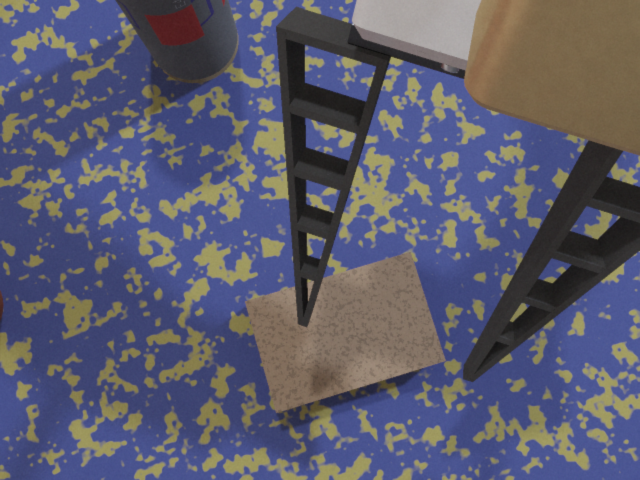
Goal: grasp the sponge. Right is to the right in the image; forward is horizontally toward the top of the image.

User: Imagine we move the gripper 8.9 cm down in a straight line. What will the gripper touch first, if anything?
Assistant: The sponge
